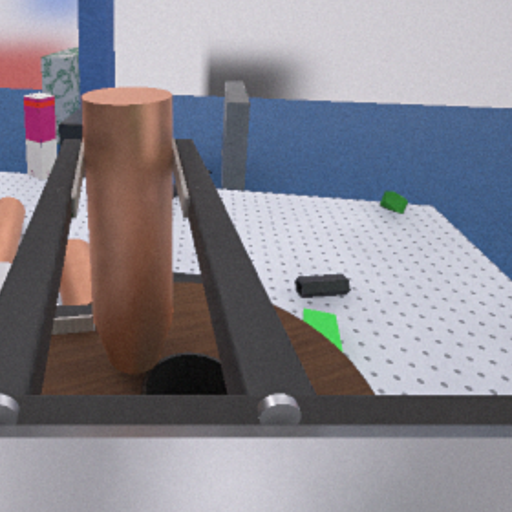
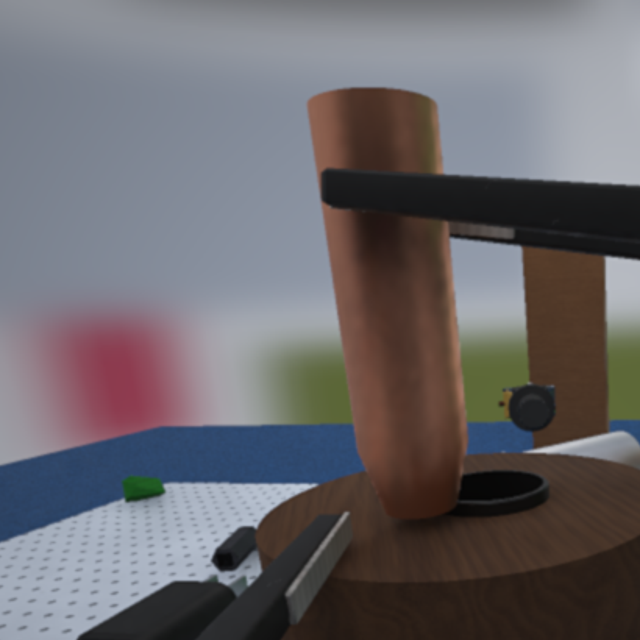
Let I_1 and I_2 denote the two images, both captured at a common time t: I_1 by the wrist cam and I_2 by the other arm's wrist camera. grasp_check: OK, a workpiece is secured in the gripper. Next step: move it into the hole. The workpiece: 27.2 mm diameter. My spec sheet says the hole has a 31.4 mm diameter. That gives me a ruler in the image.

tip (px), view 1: (134, 353)
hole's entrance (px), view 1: (196, 392)
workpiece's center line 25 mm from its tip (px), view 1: (132, 289)
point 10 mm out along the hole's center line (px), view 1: (197, 365)
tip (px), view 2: (421, 506)
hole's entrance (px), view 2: (489, 484)
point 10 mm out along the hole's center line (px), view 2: (486, 450)
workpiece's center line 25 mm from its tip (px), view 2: (409, 410)
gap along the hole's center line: 0.4 mm
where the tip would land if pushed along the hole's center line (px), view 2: (421, 508)
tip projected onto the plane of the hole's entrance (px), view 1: (134, 354)

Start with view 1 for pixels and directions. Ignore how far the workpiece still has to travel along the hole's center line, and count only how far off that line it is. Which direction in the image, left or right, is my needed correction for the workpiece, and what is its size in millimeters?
Right, 20.6 mm

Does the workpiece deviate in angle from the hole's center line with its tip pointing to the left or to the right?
right

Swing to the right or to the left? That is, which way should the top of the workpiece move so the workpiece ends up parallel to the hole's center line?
right

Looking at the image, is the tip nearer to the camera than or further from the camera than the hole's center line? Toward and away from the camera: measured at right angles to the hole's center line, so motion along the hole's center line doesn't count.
further

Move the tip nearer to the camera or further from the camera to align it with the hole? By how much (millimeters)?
13.7 mm nearer
